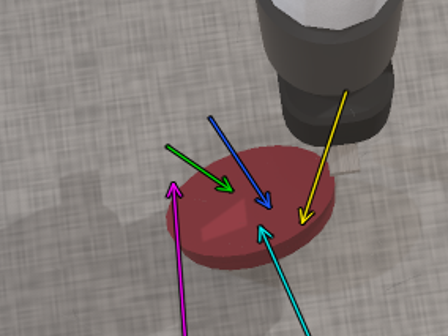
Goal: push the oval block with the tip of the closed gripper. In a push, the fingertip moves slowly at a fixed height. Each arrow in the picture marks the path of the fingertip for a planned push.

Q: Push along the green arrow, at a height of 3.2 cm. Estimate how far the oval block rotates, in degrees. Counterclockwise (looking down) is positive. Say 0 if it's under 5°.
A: 0

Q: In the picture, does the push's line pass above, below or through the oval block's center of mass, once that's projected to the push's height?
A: Through it

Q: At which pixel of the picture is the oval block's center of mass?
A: [253, 209]

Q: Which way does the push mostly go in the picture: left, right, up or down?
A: right

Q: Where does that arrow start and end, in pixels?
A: From [167, 146] to [231, 190]
